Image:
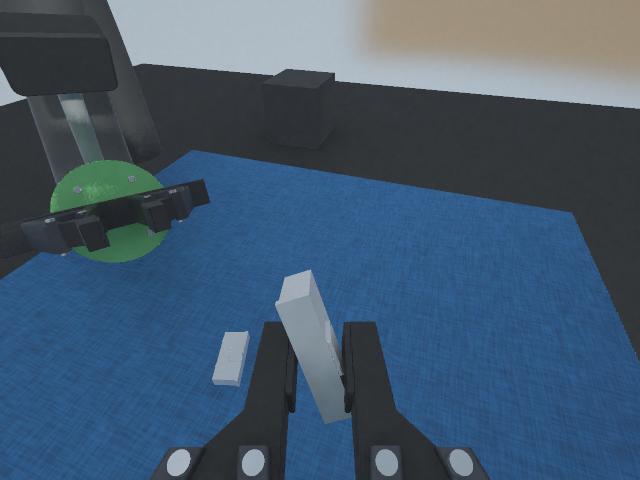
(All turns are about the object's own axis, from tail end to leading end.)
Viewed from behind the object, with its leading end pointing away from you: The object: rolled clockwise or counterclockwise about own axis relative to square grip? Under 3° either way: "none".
Counterclockwise
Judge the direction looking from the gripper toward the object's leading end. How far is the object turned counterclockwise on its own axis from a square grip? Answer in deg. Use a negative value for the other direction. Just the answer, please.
18
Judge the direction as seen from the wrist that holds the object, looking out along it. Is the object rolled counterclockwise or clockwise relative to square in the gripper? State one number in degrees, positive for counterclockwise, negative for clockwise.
18
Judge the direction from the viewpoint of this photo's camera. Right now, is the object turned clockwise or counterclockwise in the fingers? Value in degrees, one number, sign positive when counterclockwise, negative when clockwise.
18
